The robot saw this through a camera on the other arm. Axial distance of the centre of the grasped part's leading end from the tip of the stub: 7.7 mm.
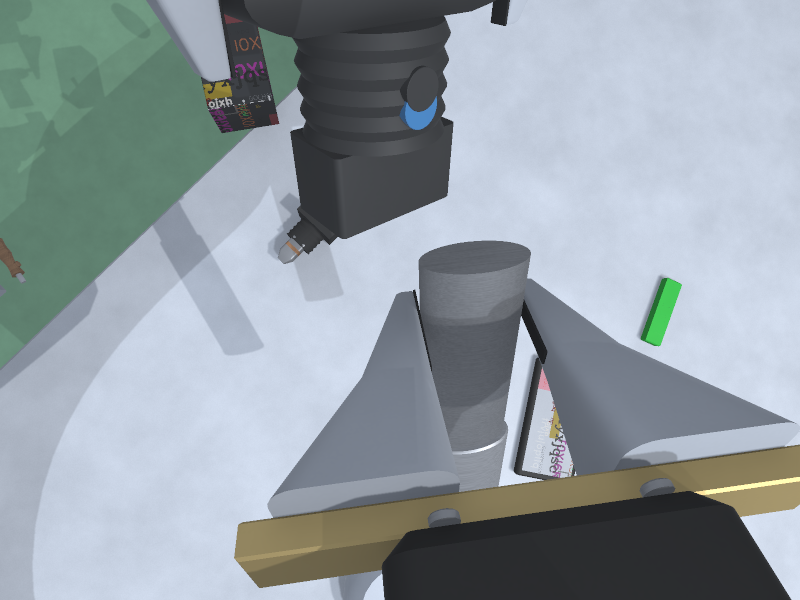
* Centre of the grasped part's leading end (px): (375, 201)
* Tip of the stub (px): (474, 256)
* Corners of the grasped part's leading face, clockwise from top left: (298, 207), (402, 170), (449, 196), (342, 241)
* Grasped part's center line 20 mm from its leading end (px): (373, 116)
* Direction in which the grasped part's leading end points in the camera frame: [-0.01, 0.76, 0.65]
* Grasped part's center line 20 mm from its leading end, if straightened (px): (368, 116)
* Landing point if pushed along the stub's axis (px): (378, 229)
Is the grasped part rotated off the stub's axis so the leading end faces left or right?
Left
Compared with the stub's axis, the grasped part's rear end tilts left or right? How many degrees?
3° right
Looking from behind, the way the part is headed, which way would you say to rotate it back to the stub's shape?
Clockwise.
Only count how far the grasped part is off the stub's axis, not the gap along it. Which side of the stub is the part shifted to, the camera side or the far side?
The far side, 12.4 mm.
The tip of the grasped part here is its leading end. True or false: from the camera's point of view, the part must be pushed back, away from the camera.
False
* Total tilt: 3°
